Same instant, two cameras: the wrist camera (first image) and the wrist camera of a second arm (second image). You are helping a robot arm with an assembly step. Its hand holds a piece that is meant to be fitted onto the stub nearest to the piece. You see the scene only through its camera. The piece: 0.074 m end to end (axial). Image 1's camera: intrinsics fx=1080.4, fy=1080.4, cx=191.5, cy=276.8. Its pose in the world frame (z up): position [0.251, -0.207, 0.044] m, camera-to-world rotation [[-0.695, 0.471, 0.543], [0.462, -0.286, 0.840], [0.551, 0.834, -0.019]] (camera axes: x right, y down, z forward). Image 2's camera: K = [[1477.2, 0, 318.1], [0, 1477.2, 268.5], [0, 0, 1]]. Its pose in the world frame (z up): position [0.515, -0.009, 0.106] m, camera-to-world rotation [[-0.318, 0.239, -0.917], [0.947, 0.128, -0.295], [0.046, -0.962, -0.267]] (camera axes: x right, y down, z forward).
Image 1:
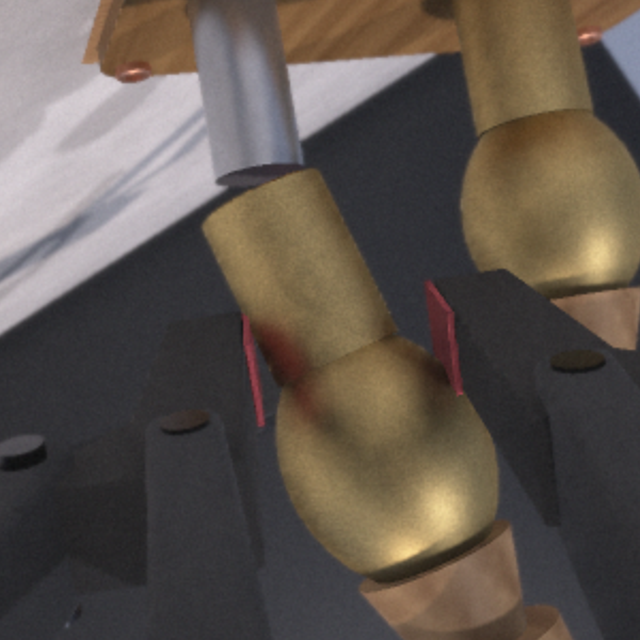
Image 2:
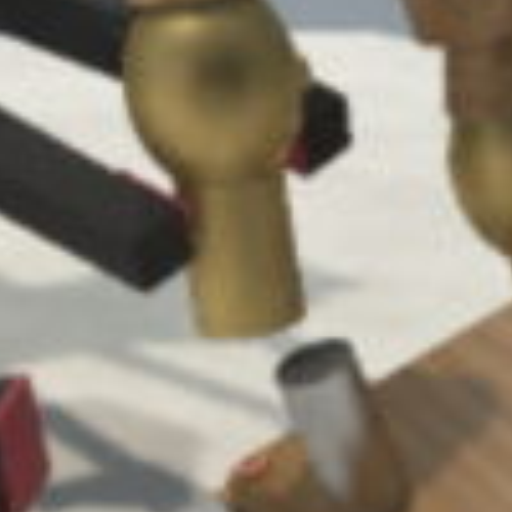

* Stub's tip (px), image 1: (259, 175)
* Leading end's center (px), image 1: (259, 198)
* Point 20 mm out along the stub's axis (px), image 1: (282, 315)
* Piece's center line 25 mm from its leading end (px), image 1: (345, 373)
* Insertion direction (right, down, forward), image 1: [-0.15, -0.98, 0.13]
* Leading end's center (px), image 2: (252, 323)
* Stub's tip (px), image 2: (313, 362)
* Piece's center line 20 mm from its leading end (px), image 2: (231, 194)
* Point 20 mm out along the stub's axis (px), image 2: (263, 246)
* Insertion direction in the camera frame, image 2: [0.35, 0.84, 0.41]
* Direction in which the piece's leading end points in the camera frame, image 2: [0.14, 0.96, 0.25]
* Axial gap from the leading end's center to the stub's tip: 5.4 mm
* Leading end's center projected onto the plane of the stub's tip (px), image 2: (265, 352)
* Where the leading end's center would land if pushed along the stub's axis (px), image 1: (253, 158)
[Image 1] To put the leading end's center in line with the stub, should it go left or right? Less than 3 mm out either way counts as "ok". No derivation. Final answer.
ok
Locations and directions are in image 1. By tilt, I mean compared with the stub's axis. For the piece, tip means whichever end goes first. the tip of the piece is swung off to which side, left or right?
left
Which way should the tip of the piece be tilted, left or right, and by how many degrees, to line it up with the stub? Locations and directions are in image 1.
Right, 16 degrees
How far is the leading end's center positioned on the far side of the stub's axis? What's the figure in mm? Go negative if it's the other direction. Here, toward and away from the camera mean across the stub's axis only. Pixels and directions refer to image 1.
-11.0
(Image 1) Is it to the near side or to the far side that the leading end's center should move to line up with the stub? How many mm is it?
11.0 mm to the far side
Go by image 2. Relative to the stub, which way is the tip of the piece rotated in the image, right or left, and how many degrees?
Left, 14 degrees
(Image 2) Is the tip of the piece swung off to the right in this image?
No.
